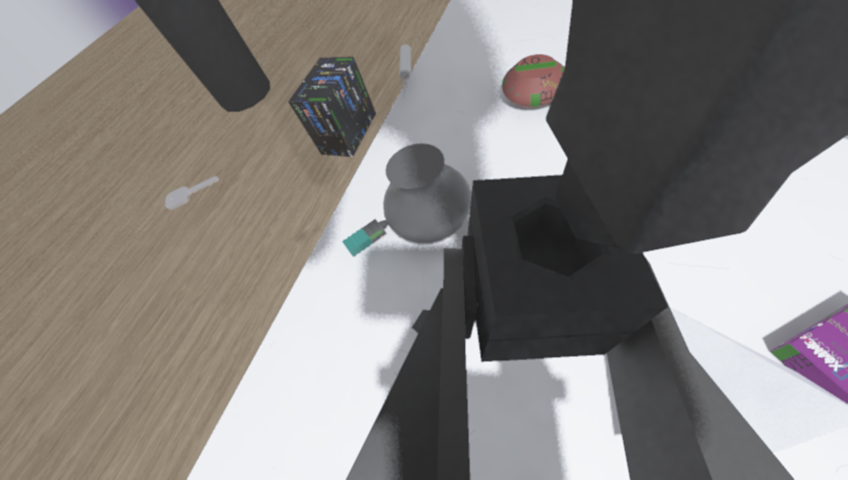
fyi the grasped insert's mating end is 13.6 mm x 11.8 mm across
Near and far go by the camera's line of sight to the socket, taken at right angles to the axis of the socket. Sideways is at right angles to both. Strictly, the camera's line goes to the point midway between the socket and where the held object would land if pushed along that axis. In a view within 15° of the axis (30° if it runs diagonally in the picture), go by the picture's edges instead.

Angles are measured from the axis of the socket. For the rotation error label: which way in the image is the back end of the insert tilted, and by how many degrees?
Left, 2°

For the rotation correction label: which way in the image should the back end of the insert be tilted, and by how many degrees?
Right, 2°

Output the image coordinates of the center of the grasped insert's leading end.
(607, 210)

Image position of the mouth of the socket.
(557, 235)

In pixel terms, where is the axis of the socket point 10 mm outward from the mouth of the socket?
(578, 191)

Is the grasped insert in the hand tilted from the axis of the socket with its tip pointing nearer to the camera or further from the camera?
further

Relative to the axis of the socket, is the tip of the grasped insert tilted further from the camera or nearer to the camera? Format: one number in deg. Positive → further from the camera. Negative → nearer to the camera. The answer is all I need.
2

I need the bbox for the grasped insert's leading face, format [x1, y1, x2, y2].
[558, 176, 658, 249]

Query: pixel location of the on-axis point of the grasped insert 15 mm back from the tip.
(659, 113)

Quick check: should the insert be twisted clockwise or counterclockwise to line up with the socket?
clockwise

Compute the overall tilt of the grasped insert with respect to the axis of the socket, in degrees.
3
